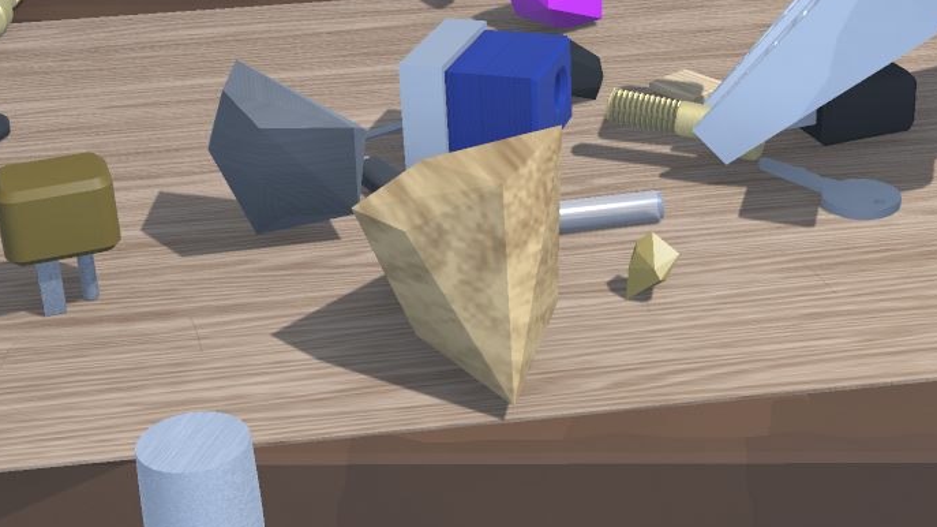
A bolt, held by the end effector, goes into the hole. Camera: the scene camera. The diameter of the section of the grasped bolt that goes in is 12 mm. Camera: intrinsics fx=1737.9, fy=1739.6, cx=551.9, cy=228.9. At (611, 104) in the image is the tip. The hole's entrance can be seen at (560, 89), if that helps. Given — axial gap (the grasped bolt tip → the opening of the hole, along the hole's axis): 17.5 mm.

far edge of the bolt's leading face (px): (616, 104)
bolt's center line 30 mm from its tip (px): (695, 120)
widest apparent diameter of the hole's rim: 36 px
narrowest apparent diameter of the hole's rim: 10 px
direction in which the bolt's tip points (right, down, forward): [-0.93, -0.20, 0.29]
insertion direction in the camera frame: [-0.96, -0.10, 0.27]
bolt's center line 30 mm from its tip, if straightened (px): (698, 111)
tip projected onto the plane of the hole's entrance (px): (561, 100)
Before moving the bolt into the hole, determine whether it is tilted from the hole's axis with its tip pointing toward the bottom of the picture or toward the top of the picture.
up
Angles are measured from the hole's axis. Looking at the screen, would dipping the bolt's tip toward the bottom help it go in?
Yes
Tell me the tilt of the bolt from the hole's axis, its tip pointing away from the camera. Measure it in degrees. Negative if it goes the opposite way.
2.3
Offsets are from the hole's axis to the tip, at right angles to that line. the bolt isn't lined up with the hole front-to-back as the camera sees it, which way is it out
back, away from the camera
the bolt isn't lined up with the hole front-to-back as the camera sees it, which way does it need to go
forward, toward the camera
